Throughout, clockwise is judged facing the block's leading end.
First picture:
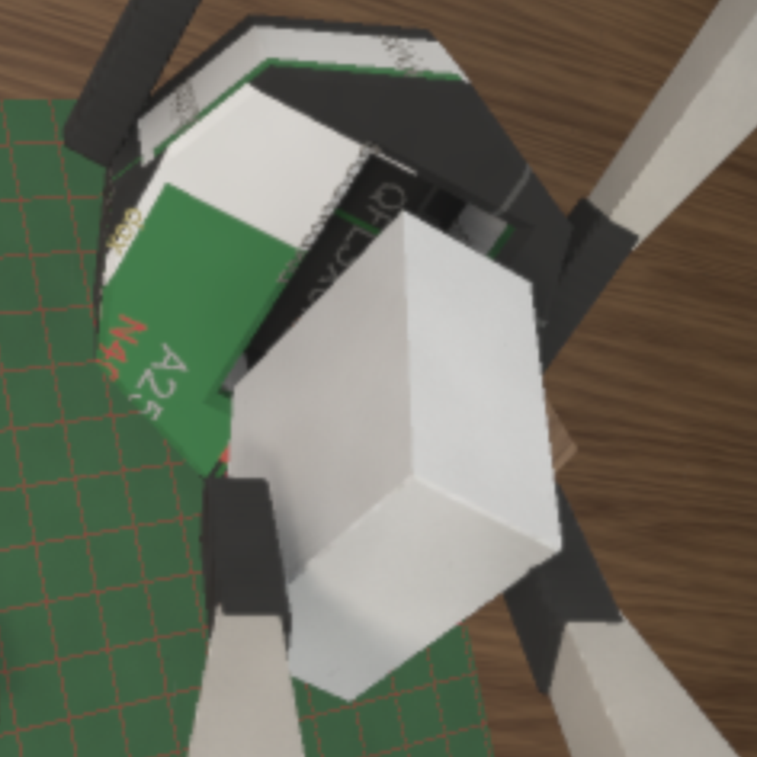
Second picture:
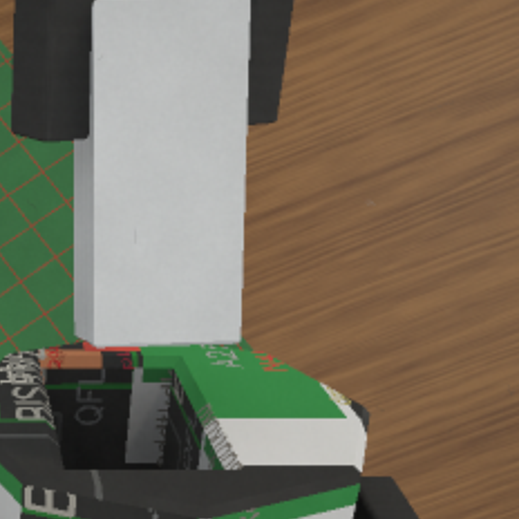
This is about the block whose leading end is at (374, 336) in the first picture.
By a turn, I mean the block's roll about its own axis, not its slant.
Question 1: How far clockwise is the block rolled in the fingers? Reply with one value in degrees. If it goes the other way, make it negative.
-29

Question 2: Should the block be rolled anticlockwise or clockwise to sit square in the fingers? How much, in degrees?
clockwise, 29°
